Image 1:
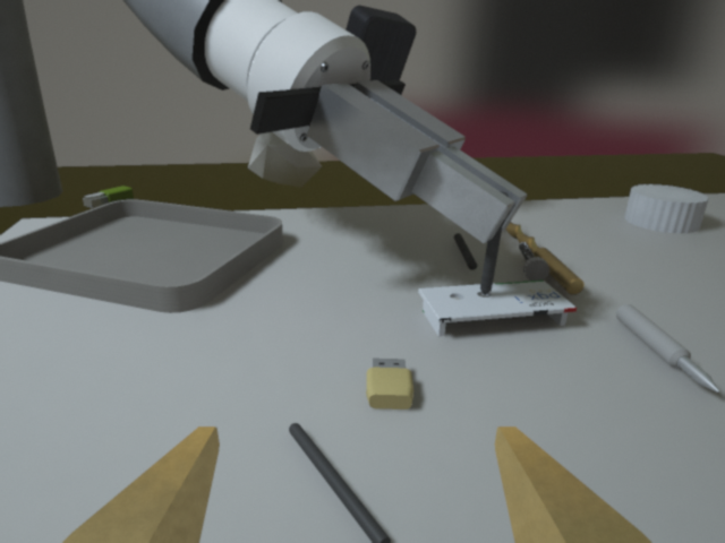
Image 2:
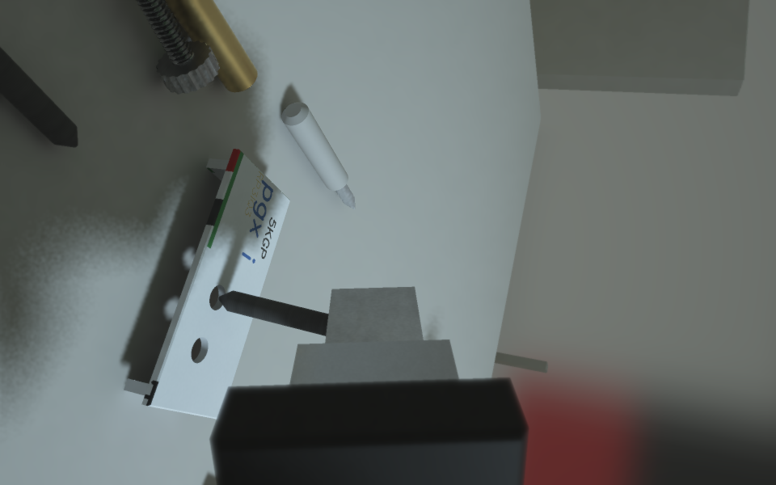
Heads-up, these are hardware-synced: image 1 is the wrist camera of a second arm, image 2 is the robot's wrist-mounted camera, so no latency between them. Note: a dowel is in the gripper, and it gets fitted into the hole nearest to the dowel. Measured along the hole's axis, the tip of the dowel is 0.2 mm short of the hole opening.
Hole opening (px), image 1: [484, 294]
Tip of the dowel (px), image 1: [484, 294]
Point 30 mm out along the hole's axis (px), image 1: [491, 239]
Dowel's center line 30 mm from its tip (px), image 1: [493, 243]
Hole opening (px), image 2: [217, 297]
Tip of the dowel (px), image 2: [219, 298]
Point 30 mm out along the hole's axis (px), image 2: [313, 315]
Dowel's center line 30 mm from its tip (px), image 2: [319, 323]
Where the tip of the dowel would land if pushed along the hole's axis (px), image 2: [219, 298]
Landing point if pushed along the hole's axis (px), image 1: [484, 295]
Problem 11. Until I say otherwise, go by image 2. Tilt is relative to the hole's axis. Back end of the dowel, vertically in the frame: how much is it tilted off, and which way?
3°, down
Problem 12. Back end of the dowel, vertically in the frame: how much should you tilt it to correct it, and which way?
3°, up
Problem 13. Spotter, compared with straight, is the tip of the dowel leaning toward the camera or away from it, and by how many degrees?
Toward the camera, 7°
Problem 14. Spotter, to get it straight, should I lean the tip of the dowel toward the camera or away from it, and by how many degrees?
Away from the camera, 7°
